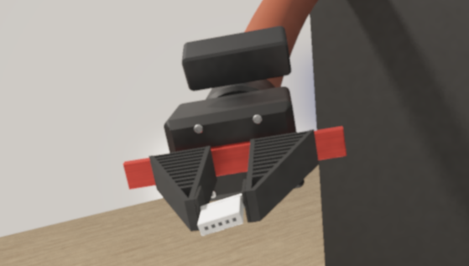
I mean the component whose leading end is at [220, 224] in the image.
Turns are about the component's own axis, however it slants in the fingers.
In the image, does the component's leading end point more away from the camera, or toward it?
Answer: toward
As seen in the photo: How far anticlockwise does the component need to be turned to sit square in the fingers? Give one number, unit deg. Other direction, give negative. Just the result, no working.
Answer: -8
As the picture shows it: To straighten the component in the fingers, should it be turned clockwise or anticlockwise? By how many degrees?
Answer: 8 deg clockwise
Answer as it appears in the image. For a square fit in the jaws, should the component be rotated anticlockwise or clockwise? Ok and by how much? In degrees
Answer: 8 deg clockwise
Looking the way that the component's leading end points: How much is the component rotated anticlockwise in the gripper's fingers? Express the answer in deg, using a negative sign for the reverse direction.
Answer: -8
